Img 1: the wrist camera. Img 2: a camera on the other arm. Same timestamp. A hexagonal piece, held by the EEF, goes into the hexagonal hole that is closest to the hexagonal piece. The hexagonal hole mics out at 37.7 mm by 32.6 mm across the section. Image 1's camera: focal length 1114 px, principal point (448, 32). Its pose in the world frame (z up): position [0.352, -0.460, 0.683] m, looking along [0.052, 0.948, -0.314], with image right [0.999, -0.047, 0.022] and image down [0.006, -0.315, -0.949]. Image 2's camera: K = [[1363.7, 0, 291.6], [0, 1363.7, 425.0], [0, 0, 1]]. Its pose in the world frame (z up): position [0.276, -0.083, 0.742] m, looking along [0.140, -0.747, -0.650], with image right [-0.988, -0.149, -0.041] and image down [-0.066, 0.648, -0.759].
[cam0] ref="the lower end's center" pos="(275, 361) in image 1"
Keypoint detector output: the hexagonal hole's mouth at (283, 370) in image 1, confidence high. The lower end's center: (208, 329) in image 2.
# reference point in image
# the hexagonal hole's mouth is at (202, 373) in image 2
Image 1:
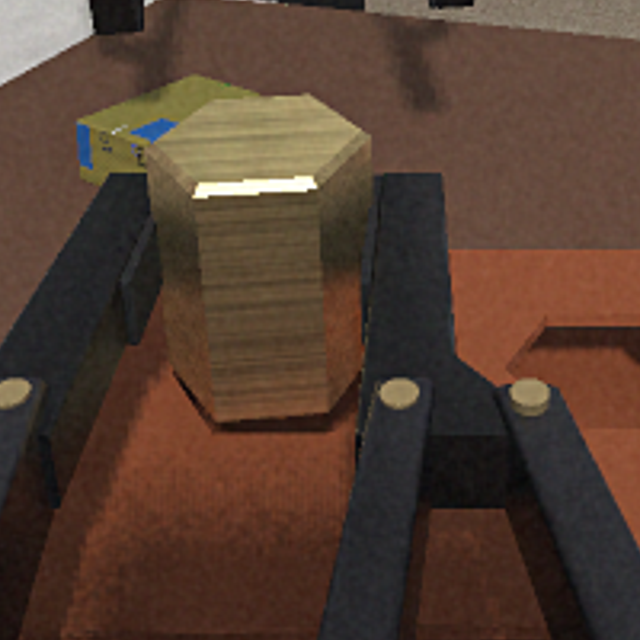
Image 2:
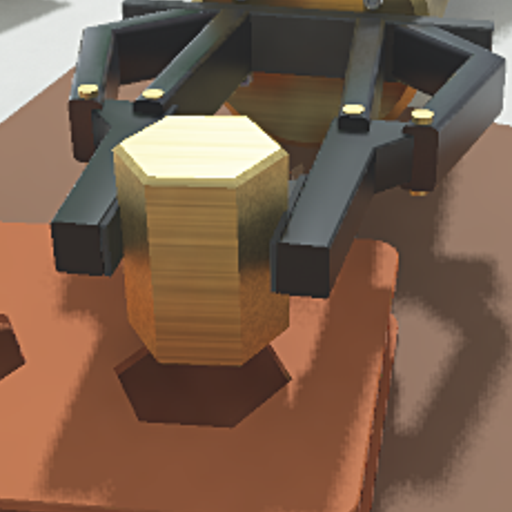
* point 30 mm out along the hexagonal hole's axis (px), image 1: (278, 211)
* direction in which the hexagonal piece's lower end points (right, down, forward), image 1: [0.00, 0.92, 0.38]
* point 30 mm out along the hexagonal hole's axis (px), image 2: (189, 250)
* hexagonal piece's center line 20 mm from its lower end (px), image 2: (204, 243)
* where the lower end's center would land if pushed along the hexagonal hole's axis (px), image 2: (211, 354)
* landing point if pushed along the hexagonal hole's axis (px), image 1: (276, 394)
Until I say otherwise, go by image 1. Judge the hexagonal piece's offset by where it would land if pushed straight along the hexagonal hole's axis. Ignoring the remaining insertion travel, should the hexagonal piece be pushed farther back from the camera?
Yes.
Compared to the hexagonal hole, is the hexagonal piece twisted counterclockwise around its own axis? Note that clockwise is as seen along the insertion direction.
yes
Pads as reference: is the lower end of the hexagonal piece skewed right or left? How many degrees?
0°
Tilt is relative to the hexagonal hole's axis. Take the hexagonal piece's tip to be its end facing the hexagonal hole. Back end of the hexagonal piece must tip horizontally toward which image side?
Right
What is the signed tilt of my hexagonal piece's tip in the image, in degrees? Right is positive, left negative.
2°
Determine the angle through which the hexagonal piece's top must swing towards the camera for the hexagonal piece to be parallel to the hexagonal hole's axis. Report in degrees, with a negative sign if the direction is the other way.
-4
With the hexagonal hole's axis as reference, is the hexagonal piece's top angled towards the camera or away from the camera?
towards
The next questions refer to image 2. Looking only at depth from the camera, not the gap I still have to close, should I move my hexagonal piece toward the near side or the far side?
Toward the near side.
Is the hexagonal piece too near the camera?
No
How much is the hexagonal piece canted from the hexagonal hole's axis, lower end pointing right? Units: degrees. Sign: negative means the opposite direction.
-2
